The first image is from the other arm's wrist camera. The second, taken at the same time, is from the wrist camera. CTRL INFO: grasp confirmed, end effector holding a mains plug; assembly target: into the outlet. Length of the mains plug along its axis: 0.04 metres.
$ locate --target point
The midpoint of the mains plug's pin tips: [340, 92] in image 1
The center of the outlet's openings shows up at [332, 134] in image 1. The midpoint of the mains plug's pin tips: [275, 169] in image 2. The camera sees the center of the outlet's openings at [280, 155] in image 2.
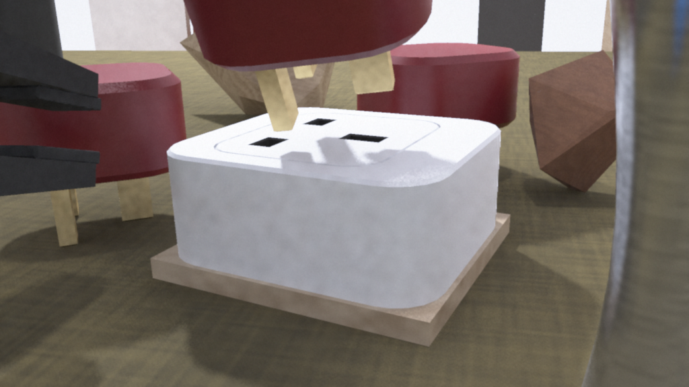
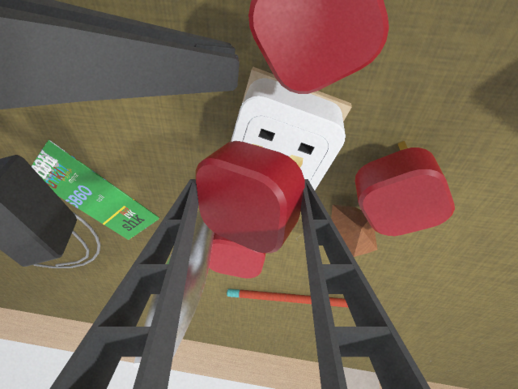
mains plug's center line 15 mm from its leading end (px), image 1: [325, 26]
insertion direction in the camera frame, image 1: [0.02, 0.95, 0.32]
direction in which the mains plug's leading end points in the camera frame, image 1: [0.19, 0.78, 0.60]
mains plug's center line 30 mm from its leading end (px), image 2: [247, 199]
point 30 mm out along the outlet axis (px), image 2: [274, 192]
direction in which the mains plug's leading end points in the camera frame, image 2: [0.48, -0.51, 0.72]
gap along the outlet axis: 10 mm
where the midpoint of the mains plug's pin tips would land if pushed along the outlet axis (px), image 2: [277, 158]
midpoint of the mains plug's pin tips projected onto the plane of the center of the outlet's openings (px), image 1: [341, 136]
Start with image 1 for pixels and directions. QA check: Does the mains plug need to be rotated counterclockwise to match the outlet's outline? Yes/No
No
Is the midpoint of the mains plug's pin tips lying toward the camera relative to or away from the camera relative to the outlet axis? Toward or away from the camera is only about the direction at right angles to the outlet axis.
toward
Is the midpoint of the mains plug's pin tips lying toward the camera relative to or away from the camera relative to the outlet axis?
toward
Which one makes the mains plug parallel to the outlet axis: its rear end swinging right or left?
right
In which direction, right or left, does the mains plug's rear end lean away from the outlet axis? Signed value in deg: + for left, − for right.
10
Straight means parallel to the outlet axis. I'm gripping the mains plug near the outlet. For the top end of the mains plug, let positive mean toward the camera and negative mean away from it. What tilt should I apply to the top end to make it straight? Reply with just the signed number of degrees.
-19
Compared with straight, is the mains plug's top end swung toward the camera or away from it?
The top end is swung toward the camera.
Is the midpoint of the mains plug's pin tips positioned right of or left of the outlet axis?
right
